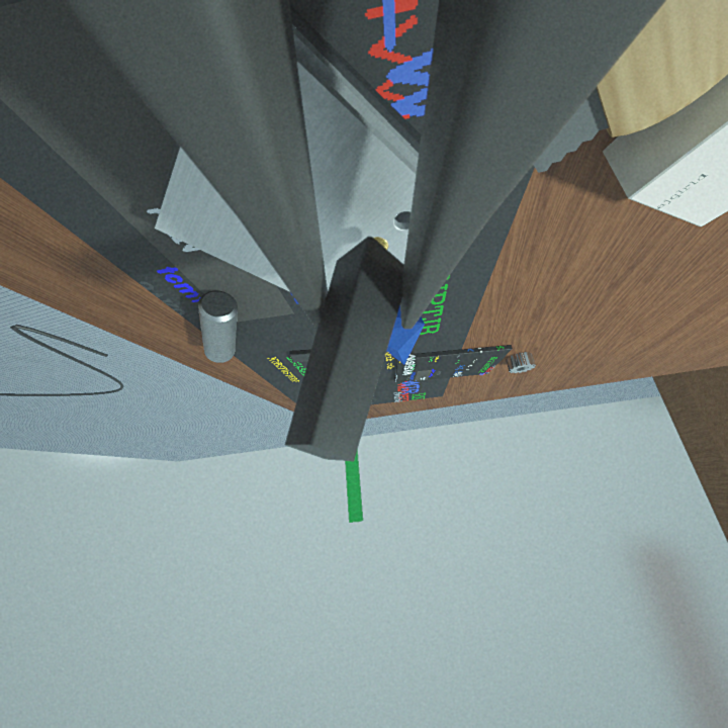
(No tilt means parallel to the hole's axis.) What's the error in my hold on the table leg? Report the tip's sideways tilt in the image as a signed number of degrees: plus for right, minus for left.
13°

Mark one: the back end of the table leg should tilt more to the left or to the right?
right

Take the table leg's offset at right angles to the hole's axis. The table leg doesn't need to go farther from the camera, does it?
No, it doesn't.

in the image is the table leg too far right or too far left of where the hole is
too far left
